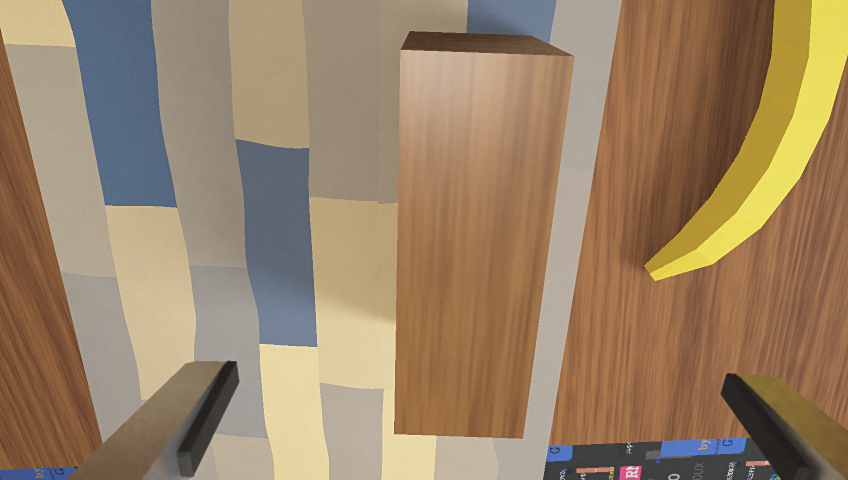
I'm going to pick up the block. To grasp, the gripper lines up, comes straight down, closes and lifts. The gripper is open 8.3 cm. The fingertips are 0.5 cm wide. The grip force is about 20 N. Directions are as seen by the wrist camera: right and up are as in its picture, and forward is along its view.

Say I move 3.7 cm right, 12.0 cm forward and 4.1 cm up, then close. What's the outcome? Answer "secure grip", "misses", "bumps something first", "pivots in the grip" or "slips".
bumps something first
